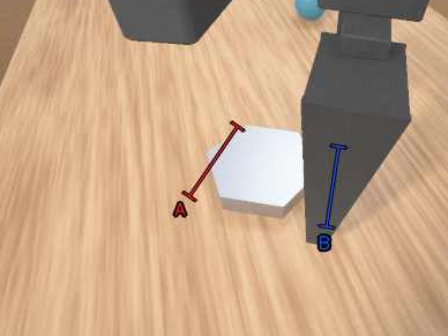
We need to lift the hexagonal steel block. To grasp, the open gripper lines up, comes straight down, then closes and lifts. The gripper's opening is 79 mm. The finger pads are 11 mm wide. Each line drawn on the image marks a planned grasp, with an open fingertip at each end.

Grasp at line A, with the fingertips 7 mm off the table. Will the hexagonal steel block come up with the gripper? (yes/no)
no
